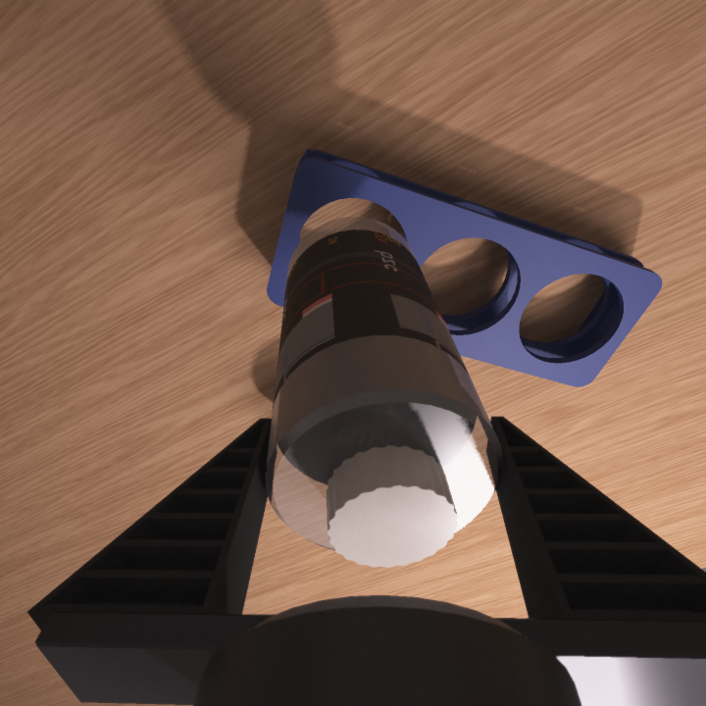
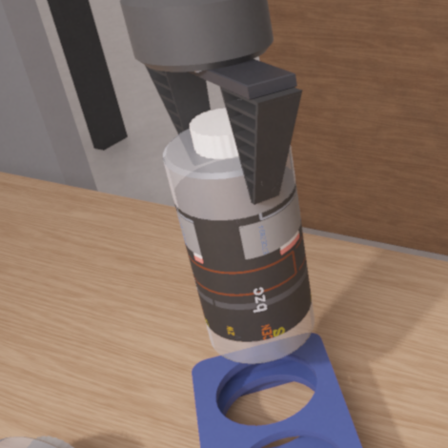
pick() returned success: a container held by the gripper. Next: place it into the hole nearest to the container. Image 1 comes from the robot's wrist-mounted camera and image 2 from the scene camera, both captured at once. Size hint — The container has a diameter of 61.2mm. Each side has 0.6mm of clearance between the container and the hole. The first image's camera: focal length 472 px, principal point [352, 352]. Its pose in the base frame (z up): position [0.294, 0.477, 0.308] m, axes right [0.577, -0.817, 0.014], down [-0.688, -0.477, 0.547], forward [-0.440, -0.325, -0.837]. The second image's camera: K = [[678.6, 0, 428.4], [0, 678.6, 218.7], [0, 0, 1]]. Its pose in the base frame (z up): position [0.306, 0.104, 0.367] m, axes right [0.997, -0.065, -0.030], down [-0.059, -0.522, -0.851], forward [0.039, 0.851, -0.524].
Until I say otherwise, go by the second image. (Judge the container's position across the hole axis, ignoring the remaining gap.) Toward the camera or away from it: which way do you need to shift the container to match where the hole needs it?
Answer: Toward
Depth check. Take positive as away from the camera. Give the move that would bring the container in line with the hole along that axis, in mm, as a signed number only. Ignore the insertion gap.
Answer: -2.1
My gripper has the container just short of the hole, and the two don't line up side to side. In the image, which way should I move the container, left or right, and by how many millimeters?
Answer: Left, 5.1 mm
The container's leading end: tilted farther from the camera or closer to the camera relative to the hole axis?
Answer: Farther
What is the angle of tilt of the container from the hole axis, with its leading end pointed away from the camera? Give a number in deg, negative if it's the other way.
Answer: +3.3
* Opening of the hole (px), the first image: [352, 254]
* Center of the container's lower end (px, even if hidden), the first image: [352, 279]
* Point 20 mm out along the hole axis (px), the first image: [352, 269]
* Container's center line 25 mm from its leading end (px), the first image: [356, 304]
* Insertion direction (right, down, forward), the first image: [-0.01, -0.55, 0.84]
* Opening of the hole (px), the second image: [266, 386]
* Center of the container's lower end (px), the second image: [263, 327]
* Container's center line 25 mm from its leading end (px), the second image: [256, 296]
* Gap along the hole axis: 44.9 mm
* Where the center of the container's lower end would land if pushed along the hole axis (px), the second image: [274, 382]
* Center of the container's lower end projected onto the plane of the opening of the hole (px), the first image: [351, 245]
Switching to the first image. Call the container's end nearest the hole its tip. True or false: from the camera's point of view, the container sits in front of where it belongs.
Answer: True
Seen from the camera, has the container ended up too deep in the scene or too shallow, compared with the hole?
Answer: Too shallow
